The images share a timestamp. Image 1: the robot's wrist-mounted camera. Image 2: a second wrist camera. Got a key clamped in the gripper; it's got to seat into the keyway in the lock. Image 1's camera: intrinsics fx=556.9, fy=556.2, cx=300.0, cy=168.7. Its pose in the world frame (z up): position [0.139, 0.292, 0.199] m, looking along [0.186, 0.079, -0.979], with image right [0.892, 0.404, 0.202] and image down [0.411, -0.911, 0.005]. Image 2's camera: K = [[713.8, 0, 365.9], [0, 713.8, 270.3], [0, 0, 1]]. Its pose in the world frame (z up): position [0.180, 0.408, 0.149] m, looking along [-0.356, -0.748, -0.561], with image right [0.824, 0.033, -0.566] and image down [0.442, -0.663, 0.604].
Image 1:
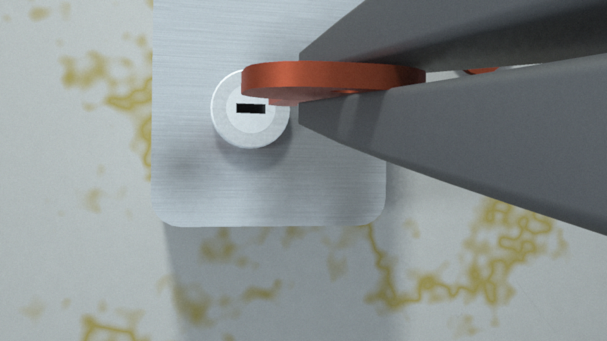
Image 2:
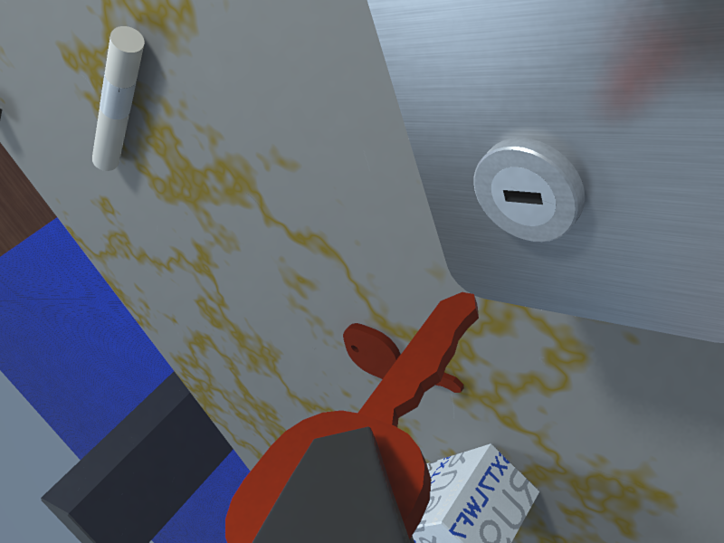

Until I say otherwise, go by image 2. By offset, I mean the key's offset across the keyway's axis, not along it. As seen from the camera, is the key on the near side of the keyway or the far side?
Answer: near

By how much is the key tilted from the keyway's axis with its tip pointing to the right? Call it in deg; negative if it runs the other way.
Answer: -2

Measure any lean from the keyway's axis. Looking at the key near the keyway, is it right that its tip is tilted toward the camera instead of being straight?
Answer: Yes

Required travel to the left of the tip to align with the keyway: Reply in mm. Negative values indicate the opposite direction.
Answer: 3.8

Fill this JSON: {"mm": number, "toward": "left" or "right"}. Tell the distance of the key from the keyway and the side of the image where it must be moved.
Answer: {"mm": 3.8, "toward": "left"}
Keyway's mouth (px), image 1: (250, 108)
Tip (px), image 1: (283, 101)
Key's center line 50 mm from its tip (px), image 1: (344, 79)
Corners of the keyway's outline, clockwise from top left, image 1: (236, 103), (265, 104), (265, 114), (236, 113)
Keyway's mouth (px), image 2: (522, 197)
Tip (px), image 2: (469, 297)
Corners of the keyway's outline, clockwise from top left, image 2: (502, 189), (540, 192), (543, 204), (505, 201)
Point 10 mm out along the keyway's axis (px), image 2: (499, 226)
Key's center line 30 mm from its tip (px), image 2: (374, 432)
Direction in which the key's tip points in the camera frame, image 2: [0.55, -0.65, 0.53]
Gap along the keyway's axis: 29.3 mm
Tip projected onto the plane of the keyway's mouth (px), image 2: (542, 203)
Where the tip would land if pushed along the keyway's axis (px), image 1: (265, 113)

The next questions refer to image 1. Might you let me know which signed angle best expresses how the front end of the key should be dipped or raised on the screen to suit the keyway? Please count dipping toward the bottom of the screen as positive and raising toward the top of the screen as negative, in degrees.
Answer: +3°

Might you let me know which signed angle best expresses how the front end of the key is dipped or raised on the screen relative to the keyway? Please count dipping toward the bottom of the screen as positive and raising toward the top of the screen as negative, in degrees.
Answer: -3°
